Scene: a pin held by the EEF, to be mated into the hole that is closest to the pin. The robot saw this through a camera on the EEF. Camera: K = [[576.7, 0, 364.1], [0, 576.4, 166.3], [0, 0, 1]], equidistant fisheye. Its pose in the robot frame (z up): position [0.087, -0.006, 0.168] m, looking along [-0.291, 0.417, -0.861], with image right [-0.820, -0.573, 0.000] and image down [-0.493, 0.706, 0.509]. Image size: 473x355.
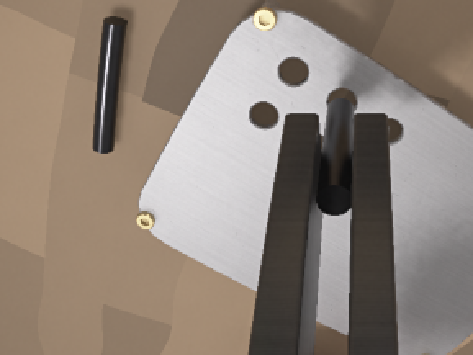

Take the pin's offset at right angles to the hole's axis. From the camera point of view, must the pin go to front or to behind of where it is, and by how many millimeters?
To behind, 1 mm

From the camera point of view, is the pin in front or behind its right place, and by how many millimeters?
In front, 1 mm

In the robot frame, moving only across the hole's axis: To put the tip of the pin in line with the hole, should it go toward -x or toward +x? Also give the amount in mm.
1 mm -x

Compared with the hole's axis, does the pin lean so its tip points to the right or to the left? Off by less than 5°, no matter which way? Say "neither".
neither

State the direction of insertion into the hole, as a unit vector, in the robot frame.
[0.00, 0.00, -1.00]

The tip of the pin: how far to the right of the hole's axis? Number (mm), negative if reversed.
0

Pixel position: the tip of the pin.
[340, 110]

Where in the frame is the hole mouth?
[342, 102]

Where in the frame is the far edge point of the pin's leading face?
[339, 123]

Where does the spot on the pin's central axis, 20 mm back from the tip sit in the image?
[337, 149]

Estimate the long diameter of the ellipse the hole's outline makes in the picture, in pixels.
29

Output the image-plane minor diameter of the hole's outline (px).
26

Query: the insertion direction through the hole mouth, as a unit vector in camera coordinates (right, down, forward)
[0.00, -0.51, 0.86]

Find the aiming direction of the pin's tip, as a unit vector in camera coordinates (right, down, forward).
[-0.01, -0.49, 0.87]

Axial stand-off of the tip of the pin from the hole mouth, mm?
8 mm

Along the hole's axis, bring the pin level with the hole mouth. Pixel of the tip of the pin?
[341, 98]

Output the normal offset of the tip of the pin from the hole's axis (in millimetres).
1
